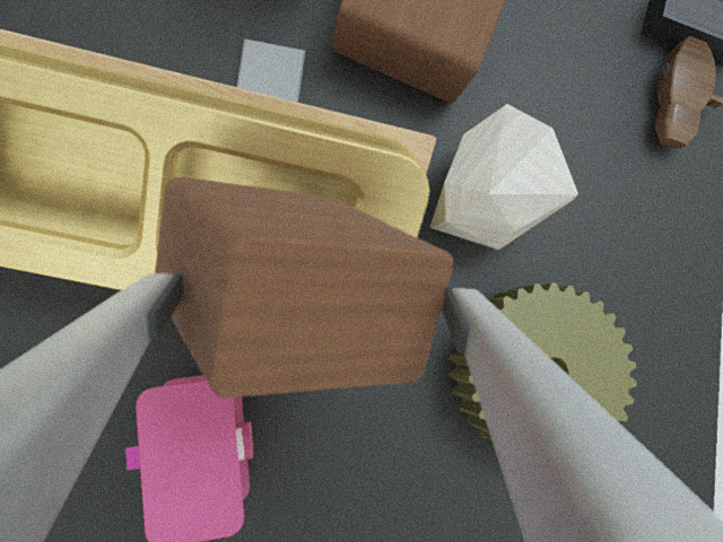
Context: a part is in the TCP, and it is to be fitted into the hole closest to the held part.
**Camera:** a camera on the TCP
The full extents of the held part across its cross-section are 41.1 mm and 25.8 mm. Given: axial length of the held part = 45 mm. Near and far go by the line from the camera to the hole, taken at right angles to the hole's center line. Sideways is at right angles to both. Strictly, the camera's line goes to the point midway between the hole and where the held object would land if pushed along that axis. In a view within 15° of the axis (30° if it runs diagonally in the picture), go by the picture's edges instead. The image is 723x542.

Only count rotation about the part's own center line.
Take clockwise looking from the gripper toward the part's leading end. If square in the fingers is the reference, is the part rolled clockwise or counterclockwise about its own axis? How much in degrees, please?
Clockwise, 10°
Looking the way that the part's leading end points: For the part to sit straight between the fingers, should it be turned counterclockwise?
Yes
